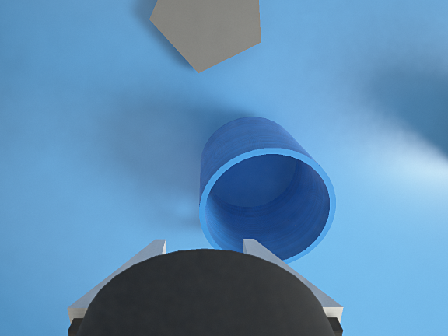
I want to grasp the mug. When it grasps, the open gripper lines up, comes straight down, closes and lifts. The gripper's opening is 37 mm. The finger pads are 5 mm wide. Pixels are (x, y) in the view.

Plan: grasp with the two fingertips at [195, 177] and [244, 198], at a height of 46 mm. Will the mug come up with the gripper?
Yes.
